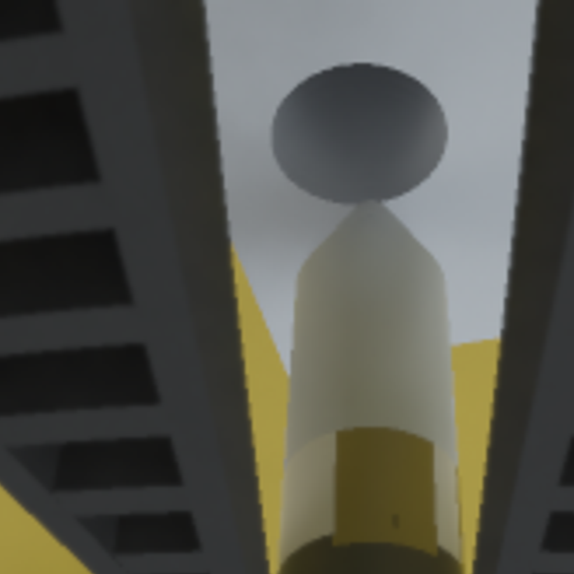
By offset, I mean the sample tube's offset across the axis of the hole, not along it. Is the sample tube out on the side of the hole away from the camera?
Yes

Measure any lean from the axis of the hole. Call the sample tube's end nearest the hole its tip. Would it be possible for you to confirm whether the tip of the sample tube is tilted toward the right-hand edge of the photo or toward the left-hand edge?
It is tilted toward the right-hand edge.

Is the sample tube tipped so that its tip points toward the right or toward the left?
Its tip points toward the right.

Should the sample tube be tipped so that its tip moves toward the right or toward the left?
Its tip should move toward the left.

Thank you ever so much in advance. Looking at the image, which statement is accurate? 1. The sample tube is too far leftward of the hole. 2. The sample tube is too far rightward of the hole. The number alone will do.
2

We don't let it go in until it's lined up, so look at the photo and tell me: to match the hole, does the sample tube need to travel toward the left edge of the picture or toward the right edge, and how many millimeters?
Toward the left edge, 0.6 mm
